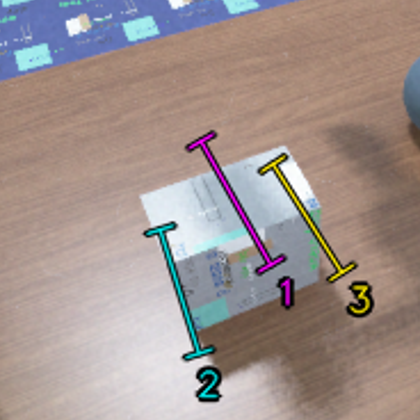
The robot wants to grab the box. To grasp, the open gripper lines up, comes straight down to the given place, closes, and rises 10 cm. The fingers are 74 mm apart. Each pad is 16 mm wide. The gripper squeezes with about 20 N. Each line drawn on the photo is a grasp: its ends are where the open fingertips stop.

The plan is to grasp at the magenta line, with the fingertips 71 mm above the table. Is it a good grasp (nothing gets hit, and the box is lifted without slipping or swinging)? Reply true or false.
false
